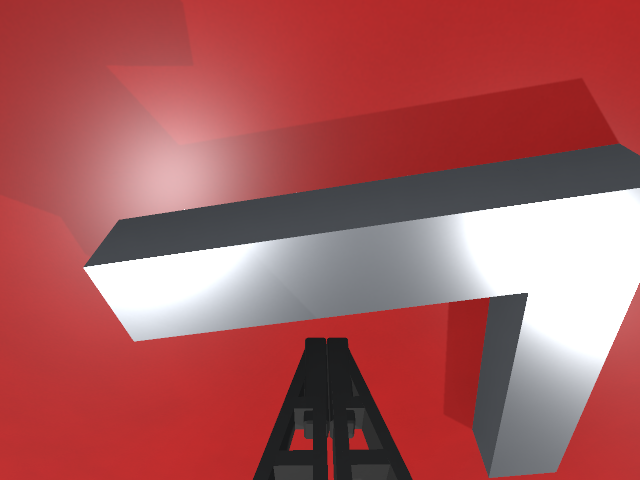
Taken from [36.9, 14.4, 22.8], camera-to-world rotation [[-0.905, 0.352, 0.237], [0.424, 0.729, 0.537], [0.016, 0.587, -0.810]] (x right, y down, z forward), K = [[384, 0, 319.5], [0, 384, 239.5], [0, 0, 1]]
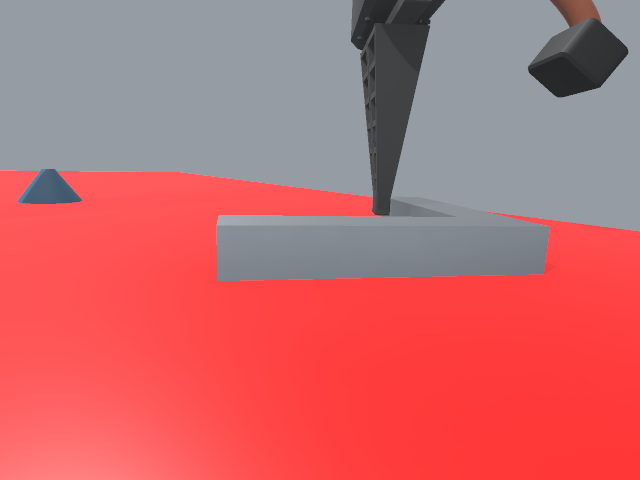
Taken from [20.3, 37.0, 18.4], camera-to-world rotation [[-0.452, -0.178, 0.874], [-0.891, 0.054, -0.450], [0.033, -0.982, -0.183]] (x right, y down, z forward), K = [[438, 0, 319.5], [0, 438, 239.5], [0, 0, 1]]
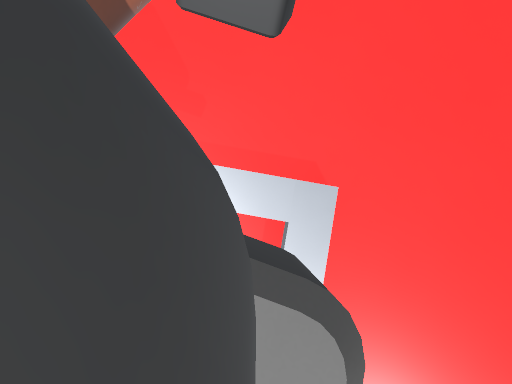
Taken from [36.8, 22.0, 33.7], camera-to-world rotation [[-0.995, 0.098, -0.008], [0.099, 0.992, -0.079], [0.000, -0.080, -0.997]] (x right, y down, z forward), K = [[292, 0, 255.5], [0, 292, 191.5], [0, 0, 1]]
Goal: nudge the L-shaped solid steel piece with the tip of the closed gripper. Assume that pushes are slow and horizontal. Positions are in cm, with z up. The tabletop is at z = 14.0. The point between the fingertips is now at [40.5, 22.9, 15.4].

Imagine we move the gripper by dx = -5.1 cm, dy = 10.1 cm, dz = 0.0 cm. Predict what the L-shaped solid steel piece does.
It slides, and turns counterclockwise by about 15° (seen from above).

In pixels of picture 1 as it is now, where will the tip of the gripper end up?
[544, 453]

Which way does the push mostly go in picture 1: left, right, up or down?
right

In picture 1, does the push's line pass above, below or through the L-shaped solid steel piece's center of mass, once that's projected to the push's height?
Below it
